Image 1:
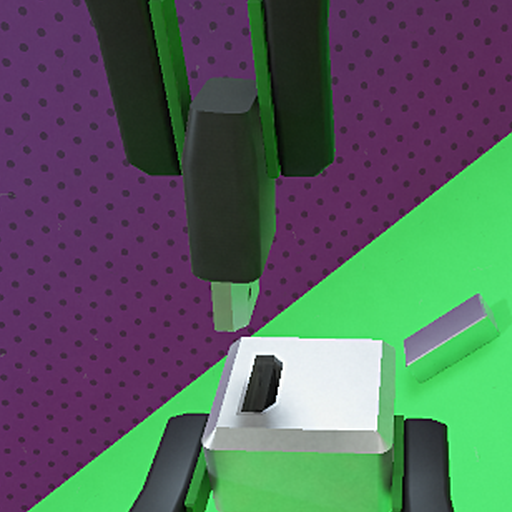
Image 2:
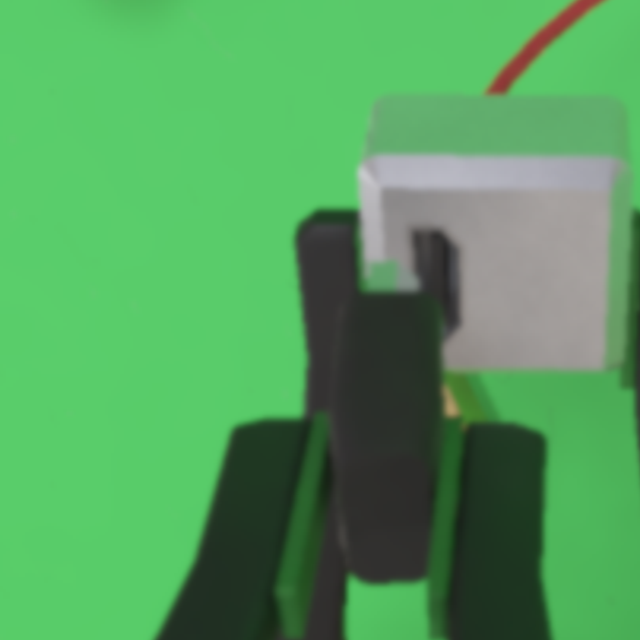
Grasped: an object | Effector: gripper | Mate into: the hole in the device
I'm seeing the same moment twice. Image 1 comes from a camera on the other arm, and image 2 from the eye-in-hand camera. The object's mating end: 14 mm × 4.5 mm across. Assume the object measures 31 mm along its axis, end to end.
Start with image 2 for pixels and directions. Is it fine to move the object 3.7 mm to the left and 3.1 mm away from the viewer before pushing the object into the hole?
Not yet. That move goes the wrong way. Tilt the object's back end 3° to the left and 3° away from the viewer, pivoting on its tip. Move the object 3.7 mm to the right and 3.1 mm away from the viewer. Then guide it straight in.

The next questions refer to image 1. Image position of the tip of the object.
(239, 307)

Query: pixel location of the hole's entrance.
(264, 382)

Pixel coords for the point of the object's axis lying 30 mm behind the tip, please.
(228, 101)

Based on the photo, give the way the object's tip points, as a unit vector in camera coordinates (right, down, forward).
[-0.08, 0.78, 0.61]

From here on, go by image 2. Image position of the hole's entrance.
(437, 287)

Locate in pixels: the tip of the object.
(396, 320)

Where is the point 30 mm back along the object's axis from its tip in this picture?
(388, 514)

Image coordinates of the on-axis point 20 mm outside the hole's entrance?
(424, 403)

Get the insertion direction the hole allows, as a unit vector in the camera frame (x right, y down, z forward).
[0.01, -0.63, 0.78]

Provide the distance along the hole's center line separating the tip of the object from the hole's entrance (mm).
11.4 mm

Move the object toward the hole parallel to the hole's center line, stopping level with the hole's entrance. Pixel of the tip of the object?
(405, 258)

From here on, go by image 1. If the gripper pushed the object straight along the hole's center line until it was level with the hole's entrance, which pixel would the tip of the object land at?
(247, 367)

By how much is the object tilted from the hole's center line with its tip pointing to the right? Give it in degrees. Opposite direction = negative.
-4

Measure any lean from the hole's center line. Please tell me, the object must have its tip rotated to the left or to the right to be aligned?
To the right.

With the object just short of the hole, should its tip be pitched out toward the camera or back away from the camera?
Back away from the camera

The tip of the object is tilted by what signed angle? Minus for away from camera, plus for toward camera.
+2°
